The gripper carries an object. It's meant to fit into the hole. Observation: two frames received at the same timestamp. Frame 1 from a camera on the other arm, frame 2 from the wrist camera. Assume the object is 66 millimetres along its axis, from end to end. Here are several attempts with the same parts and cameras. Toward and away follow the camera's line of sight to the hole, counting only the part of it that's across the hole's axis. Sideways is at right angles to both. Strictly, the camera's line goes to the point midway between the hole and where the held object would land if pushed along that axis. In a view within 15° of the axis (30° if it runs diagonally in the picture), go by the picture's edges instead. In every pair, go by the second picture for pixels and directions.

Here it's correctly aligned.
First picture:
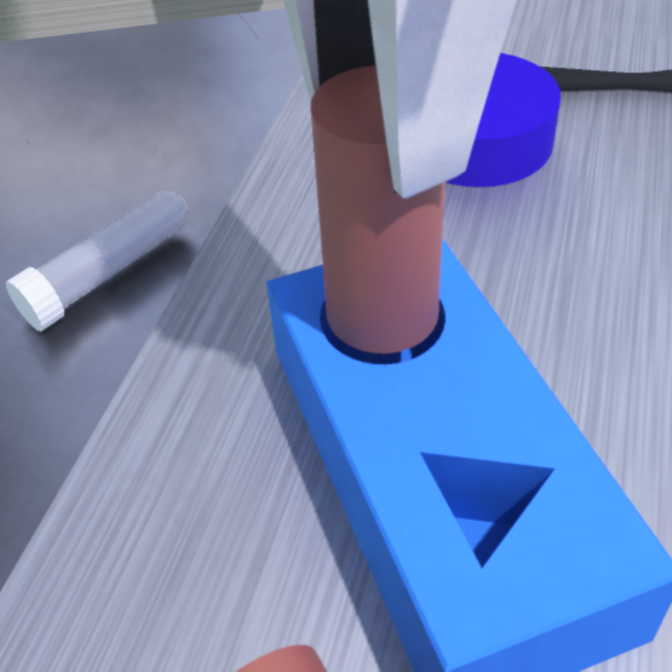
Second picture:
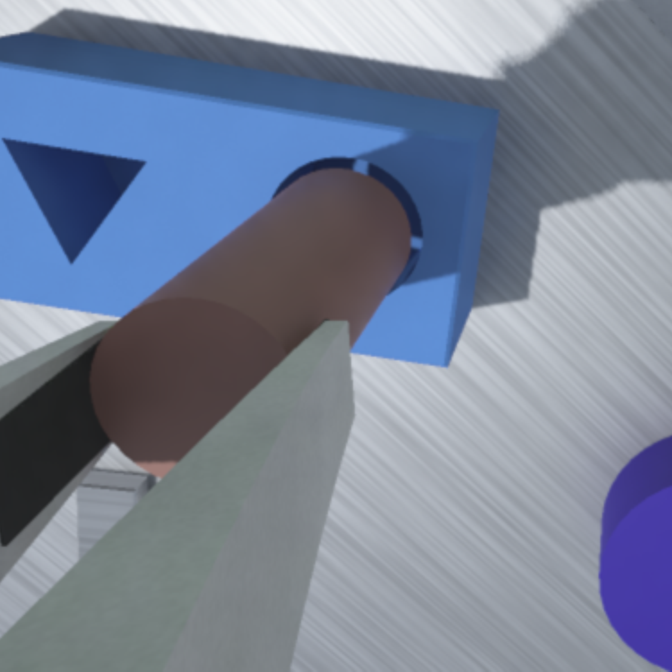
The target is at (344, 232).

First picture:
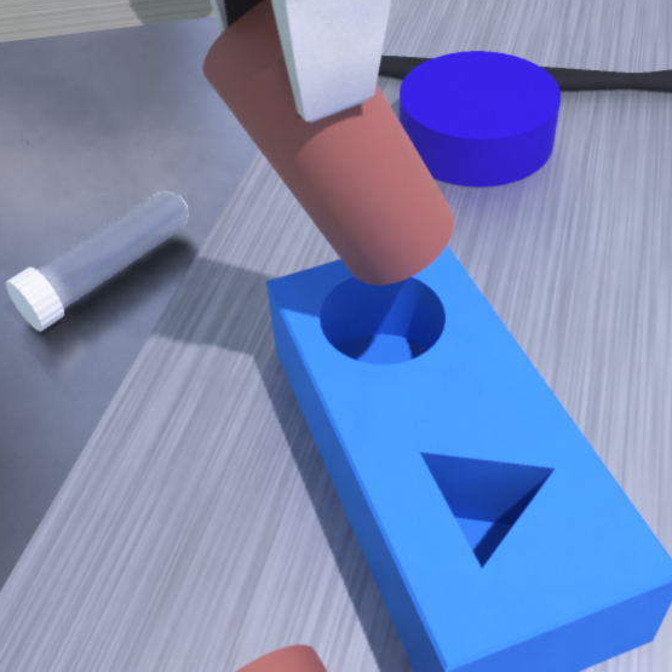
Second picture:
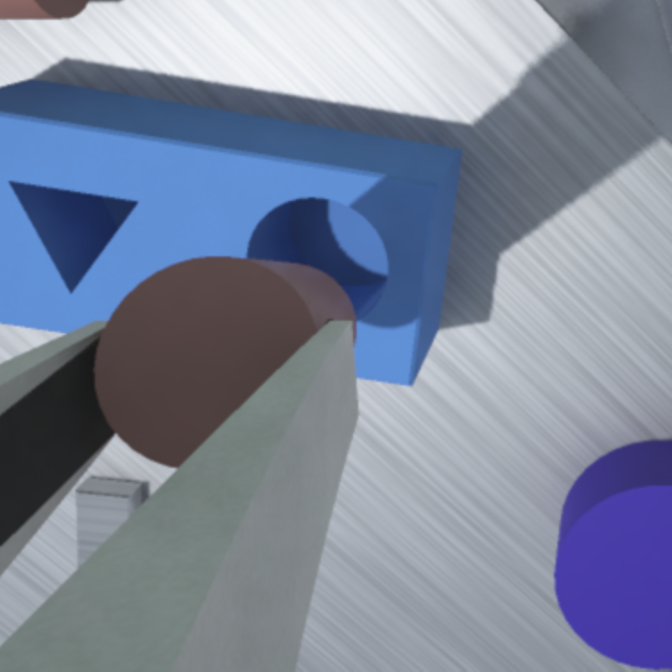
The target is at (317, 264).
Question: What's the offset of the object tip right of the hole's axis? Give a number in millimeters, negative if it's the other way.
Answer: 0.8

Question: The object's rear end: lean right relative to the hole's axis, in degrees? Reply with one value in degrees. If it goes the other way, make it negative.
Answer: 12.2

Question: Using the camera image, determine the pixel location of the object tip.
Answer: (284, 333)

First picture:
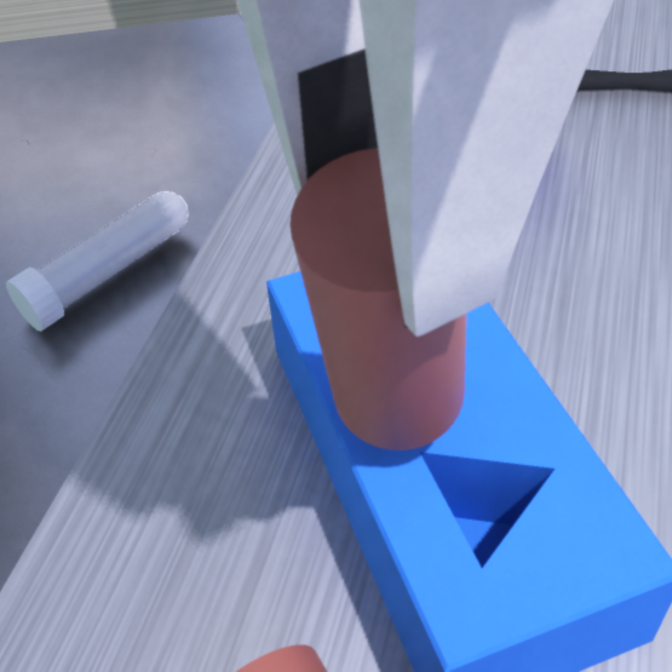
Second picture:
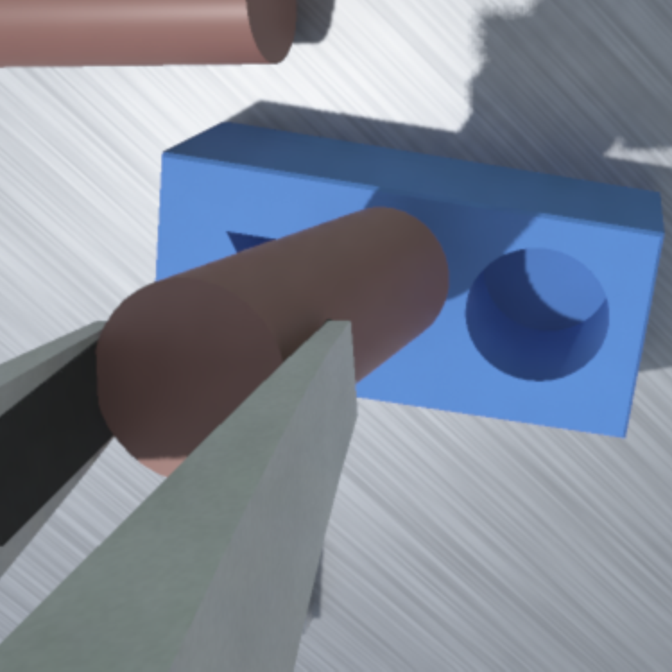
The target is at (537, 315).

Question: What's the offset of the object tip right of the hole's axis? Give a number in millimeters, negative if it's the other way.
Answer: -35.0

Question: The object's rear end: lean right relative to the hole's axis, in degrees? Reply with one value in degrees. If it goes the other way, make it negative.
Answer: -11.4

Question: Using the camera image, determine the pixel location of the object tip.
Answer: (382, 275)

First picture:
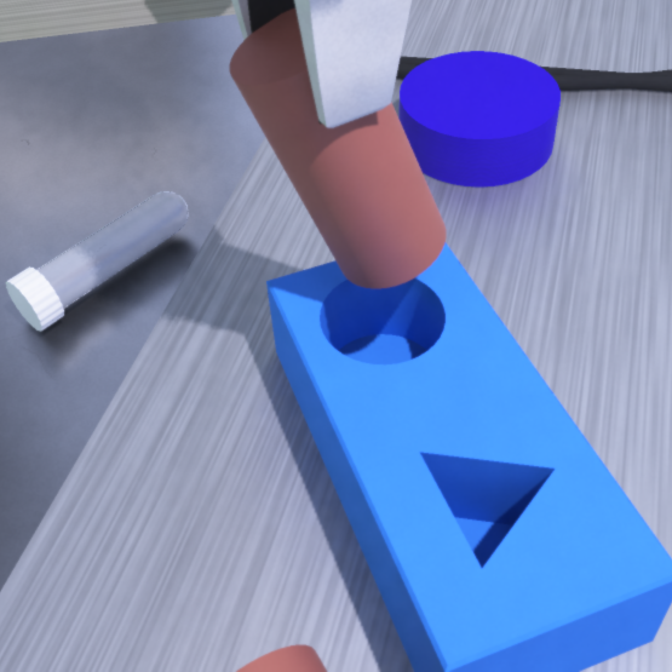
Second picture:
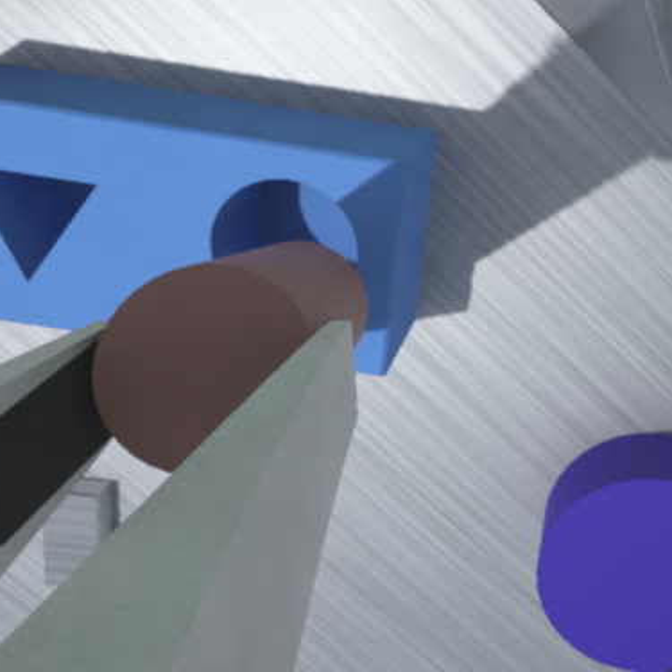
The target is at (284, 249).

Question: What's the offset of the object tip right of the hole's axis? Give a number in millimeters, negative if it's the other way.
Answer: 7.6

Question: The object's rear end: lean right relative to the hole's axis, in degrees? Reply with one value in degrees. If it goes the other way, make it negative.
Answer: 9.9

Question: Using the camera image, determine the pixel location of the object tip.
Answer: (295, 310)

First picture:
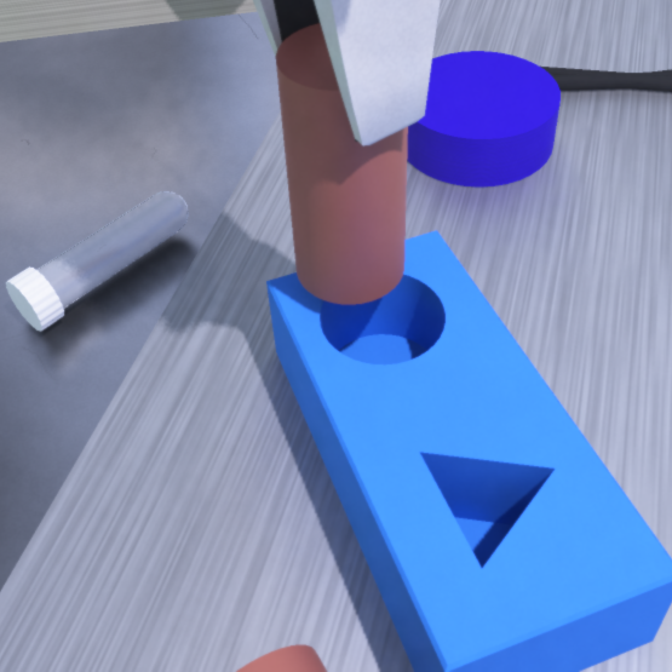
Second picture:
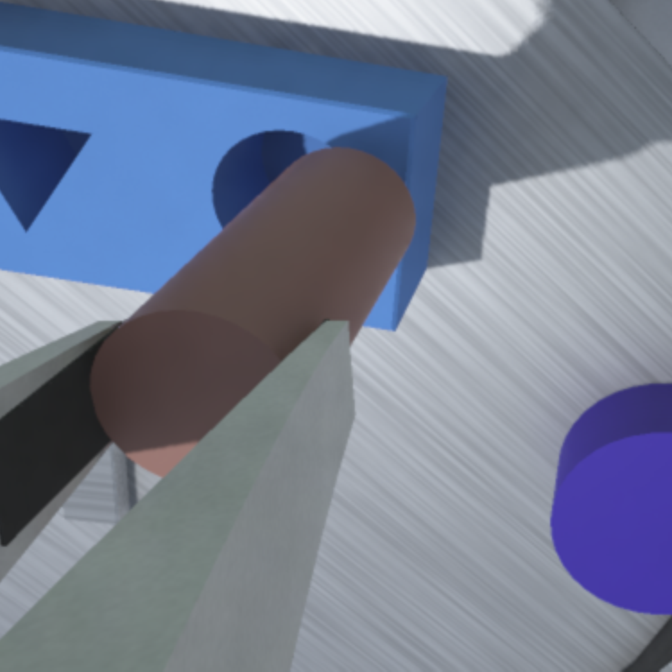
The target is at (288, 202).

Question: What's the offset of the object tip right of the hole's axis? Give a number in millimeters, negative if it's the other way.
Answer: 14.8

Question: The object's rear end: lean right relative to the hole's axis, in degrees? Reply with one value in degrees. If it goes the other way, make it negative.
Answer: -0.4

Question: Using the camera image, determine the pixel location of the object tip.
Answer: (345, 213)

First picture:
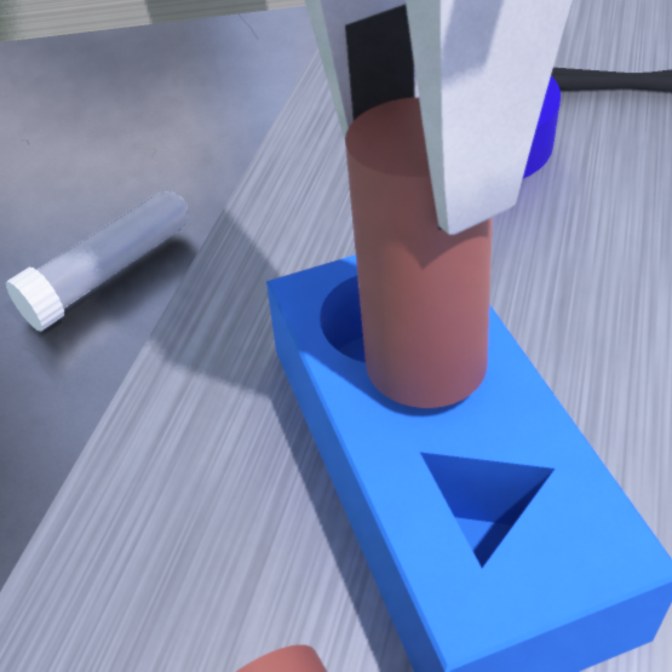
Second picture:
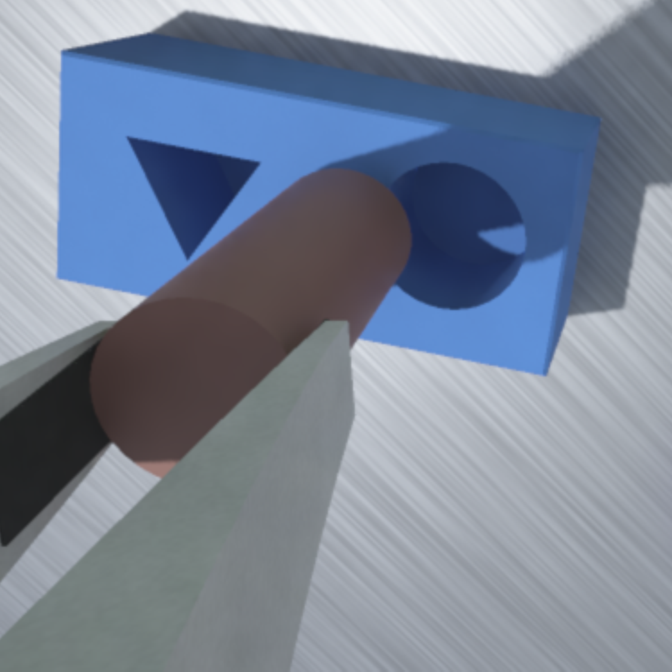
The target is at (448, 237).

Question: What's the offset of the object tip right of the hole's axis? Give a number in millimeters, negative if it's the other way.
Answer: -22.0

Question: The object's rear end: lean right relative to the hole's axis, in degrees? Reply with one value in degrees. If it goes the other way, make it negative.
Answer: 4.7

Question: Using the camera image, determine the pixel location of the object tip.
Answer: (341, 235)
